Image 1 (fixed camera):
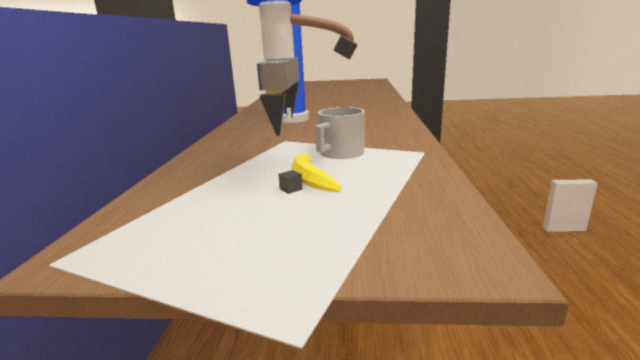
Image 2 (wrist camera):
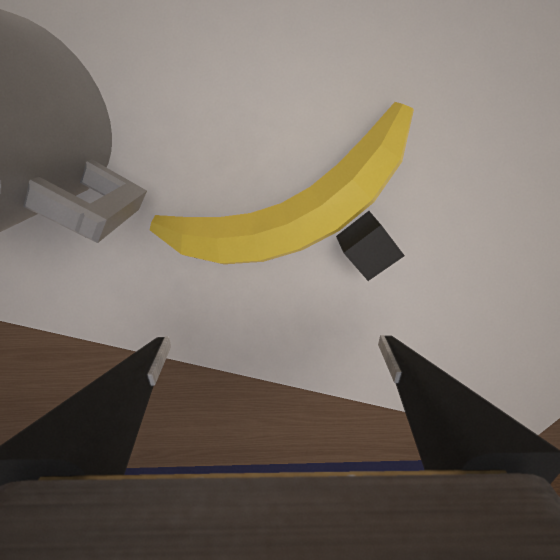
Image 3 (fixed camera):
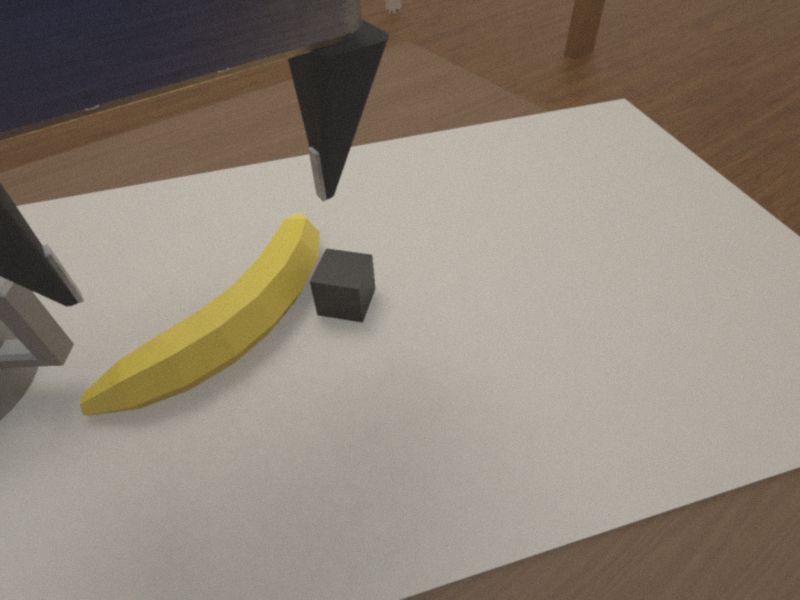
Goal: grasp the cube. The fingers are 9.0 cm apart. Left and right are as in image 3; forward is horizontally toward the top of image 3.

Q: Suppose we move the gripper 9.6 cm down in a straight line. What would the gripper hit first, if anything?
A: The cube
